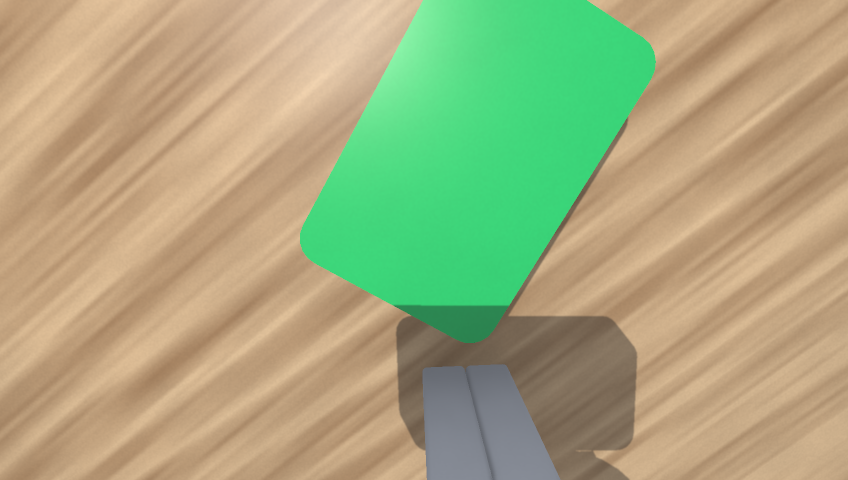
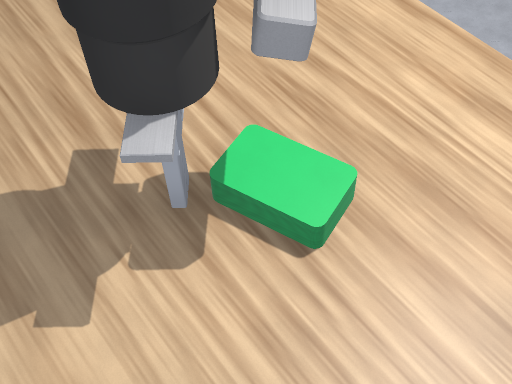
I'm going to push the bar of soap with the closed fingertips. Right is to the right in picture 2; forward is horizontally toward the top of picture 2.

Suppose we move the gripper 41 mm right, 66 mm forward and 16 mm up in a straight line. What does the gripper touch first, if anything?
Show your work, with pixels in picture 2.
Path of the gripper's tip: [180, 191] to [245, 98]
Height above the table: 5 mm to 20 mm
Nothing is in the way.
Answer: Nothing
